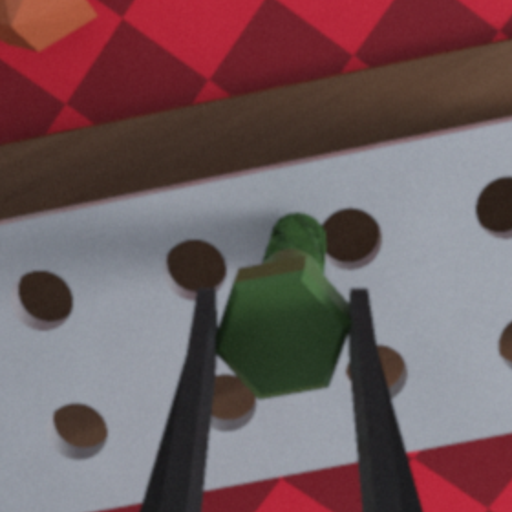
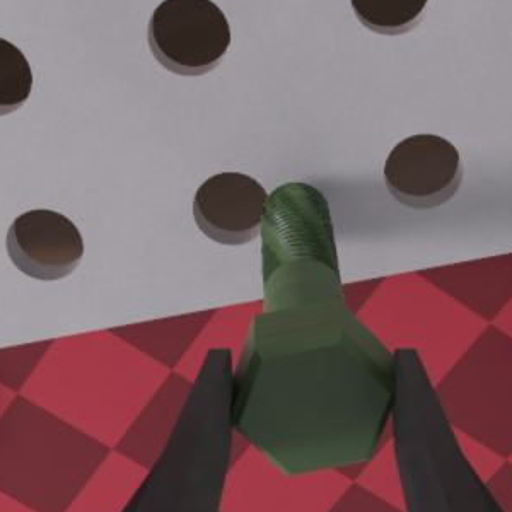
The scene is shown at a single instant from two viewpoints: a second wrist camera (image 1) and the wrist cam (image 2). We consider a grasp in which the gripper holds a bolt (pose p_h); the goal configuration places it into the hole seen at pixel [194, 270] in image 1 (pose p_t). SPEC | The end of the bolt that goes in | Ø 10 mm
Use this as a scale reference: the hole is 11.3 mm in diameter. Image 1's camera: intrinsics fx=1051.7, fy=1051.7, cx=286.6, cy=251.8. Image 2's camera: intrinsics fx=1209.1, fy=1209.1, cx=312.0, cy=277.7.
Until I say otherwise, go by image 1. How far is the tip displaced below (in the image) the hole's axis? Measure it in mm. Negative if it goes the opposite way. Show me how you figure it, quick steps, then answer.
Tip at (298, 238), hole at (194, 270)
Gap along the axis ≈ 1.0 mm
Pushed straight in, it lands at (298, 237)
Its miss has a component of 32.5 px up in the image
Scale that way ≈ 5.49 px/mm
Offset = 32.5 / 5.49 = 5.9 mm
So: -5.9

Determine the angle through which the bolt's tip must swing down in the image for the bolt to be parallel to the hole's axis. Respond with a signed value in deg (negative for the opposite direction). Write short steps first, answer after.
Tip at (298, 238)
50 mm back along its center line: (283, 323)
If it were straight, that would be at (302, 324)
The difference has a component of 1.2 px up in the image
At about 7.4 px/mm, that's 1.2 / 7.4 = 0.2 mm
Its rear end leans asin(0.2 / 50) = 0° that way
So: 0

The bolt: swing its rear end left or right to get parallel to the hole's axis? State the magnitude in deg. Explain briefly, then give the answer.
Tip at (298, 238)
50 mm back along its center line: (283, 323)
If it were straight, that would be at (302, 324)
The difference has a component of 18.7 px left
At about 7.74 px/mm, that's 18.7 / 7.74 = 2.4 mm
Its rear end leans asin(2.4 / 50) = 3° that way, so its tip points right
So: Right, 3°

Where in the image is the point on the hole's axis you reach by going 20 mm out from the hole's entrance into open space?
(184, 301)

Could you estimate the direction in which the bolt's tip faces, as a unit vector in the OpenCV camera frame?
[0.05, -0.23, 0.97]

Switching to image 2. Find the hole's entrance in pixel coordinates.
(423, 171)

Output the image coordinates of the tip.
(295, 213)

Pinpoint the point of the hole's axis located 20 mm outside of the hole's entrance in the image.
(436, 222)

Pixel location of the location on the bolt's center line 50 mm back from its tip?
(311, 380)

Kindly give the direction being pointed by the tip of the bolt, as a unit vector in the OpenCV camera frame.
[-0.05, -0.40, 0.91]

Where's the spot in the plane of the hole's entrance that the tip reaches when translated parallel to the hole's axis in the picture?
(295, 210)

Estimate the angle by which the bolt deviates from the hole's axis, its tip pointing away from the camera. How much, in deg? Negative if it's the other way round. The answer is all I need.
0

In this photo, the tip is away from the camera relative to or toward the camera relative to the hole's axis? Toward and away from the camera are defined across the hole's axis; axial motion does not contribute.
Away

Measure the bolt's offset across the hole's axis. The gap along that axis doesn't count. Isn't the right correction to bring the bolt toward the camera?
Yes
